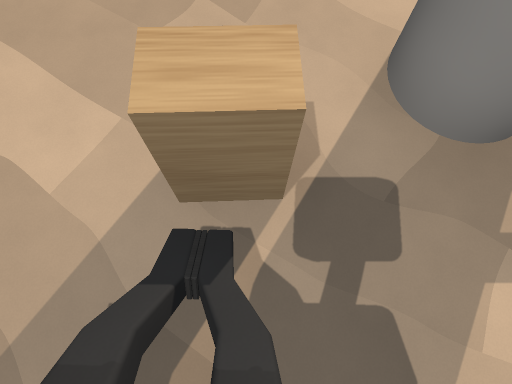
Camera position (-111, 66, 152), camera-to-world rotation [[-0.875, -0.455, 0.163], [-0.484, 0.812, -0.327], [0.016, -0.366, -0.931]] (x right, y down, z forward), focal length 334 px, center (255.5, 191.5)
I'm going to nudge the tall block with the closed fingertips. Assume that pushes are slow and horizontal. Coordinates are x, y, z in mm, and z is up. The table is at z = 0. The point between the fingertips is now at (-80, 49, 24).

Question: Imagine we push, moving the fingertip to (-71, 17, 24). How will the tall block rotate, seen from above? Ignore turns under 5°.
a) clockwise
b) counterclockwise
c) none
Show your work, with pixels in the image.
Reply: The push goes from (202, 239) to (225, 164).
In the image, it goes mostly up.
The center of mass is at (226, 131). Projected to the push's height, it's at (227, 147).
The push's line passes through the center of mass.
Pushing up, through the center of mass, slides it with almost no turn.
Answer: c

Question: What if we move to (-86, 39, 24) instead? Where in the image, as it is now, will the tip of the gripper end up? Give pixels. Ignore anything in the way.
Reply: (229, 225)

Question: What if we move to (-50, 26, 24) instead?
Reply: (172, 159)

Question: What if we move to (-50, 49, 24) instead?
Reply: (138, 203)

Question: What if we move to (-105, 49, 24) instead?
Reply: (259, 271)

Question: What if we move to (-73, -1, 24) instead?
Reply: (250, 134)
